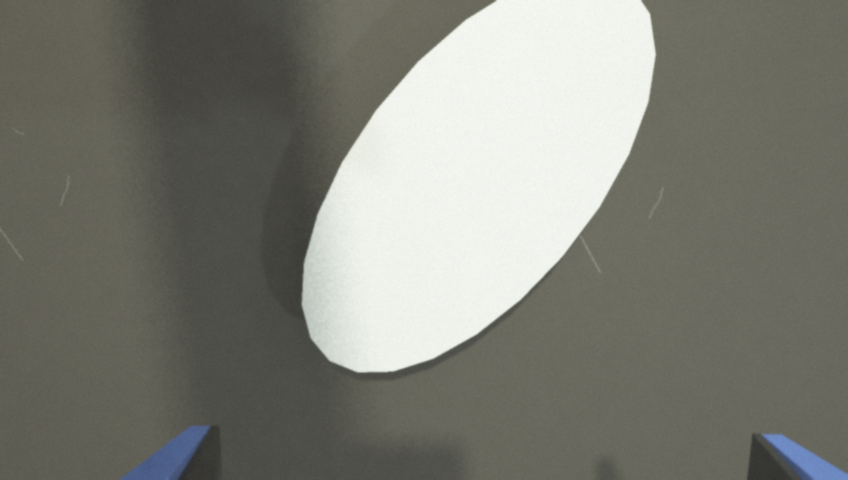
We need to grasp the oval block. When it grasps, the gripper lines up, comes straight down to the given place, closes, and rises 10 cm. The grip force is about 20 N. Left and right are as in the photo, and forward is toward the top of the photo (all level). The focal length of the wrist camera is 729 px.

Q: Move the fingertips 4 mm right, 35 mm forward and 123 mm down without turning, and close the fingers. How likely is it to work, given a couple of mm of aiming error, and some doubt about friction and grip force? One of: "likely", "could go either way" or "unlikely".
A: could go either way

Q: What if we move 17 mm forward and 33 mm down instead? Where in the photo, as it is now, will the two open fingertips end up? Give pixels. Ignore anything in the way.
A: [259, 311] and [692, 316]

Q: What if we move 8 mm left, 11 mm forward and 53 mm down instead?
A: [247, 306] and [629, 311]
